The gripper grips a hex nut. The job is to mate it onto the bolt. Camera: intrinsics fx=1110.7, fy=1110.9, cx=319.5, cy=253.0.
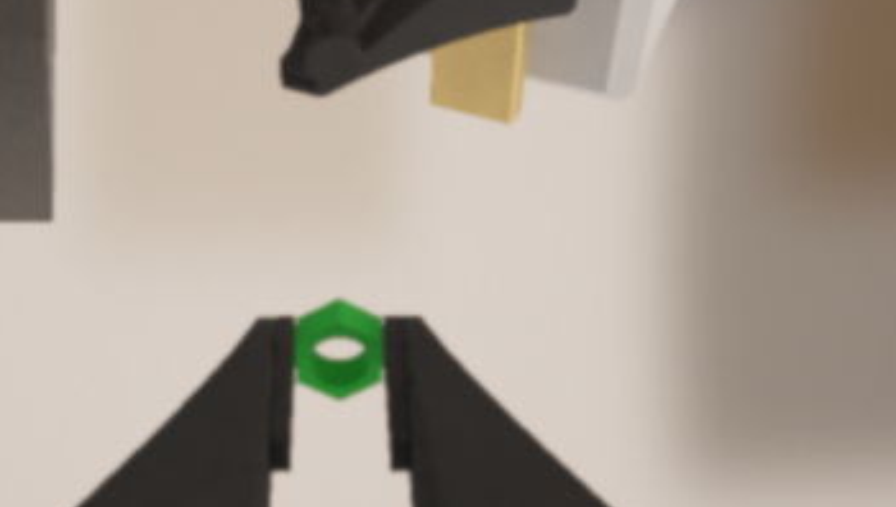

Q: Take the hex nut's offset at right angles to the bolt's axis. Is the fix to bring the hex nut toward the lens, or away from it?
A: Toward the lens, 32.0 mm.

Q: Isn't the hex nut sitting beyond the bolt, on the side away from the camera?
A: Yes

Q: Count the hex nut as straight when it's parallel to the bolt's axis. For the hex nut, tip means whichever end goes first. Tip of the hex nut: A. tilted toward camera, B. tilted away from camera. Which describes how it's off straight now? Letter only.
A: B

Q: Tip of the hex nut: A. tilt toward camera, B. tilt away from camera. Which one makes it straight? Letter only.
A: A
